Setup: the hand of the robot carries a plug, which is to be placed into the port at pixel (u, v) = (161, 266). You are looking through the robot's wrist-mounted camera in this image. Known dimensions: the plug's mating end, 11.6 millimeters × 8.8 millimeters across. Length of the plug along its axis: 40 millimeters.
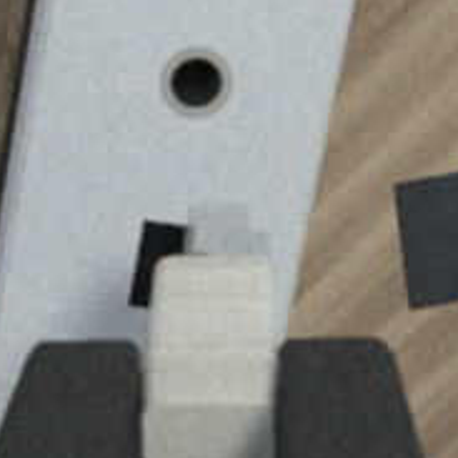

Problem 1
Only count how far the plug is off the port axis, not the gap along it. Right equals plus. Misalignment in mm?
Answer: 7 mm

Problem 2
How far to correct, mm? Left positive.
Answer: 7 mm

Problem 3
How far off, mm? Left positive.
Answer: -7 mm

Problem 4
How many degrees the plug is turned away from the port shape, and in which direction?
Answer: 13° counterclockwise

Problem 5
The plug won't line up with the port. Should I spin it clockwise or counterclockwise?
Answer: Spin it 13° clockwise.

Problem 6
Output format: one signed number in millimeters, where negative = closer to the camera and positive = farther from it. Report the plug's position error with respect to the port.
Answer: -10

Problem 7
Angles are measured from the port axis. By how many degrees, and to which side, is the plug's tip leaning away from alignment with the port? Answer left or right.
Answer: 10 degrees, right

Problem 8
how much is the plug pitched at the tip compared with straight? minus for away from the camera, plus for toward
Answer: +6°
